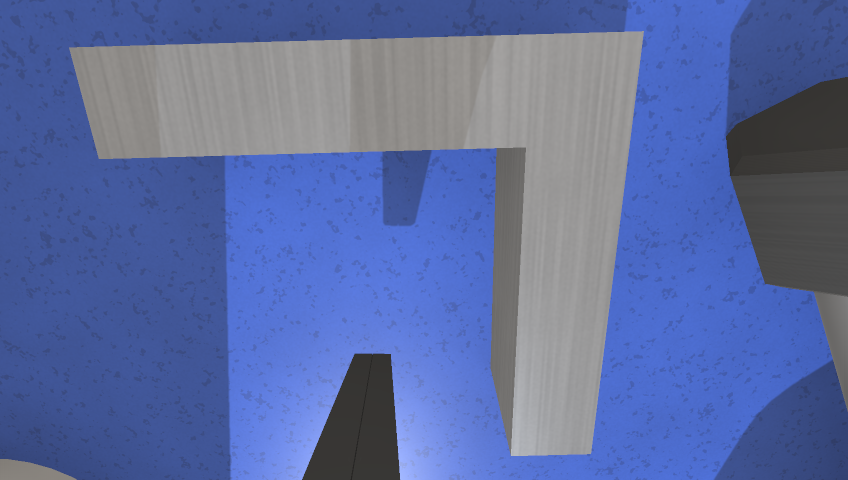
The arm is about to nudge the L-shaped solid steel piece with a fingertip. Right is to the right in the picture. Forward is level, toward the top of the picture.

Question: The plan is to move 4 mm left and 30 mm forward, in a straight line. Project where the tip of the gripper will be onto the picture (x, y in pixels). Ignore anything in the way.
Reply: (350, 262)

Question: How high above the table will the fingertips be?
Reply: 26 mm

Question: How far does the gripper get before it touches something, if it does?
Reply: All the way

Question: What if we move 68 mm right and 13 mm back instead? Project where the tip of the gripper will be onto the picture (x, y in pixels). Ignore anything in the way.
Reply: (650, 420)

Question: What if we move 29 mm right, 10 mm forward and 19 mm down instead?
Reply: (485, 303)

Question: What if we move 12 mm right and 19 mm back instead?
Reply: (422, 441)

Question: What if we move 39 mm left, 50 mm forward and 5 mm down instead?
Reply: (182, 165)

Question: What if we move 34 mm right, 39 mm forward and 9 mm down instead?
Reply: (522, 209)
